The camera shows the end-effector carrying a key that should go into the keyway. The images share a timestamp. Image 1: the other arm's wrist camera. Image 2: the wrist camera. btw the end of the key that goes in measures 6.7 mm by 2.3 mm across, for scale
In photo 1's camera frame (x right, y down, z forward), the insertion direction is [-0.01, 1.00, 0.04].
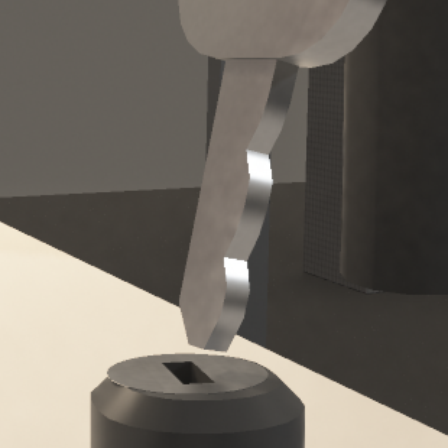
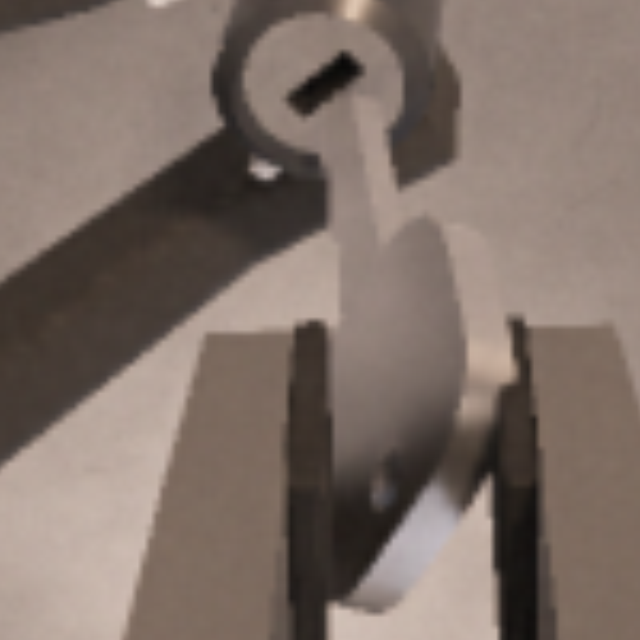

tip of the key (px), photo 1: (207, 348)
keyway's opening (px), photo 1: (187, 373)
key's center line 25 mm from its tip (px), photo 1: (265, 43)
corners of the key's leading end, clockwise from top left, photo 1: (188, 344), (211, 347), (226, 352), (203, 349)
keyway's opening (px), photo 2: (324, 84)
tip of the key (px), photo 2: (342, 107)
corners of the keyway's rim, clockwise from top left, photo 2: (281, 98), (344, 49), (367, 70), (303, 119)
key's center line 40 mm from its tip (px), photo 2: (406, 466)
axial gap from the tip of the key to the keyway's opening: 2 mm
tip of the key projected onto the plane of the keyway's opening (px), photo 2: (344, 96)
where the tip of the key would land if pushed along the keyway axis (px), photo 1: (207, 370)
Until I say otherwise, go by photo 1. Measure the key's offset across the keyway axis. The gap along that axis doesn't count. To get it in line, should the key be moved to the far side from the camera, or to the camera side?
To the camera side, 1 mm.
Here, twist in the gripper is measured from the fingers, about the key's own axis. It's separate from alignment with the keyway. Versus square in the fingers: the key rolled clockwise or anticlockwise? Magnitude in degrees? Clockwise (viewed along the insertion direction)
clockwise, 28°
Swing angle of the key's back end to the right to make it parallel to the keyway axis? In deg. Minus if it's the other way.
-10
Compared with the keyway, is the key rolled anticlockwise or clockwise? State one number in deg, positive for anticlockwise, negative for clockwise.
21
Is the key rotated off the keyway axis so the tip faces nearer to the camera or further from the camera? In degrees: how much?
nearer, 8°
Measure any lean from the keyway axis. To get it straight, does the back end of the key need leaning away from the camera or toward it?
Toward the camera
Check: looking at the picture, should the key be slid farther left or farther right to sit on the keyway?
Farther left
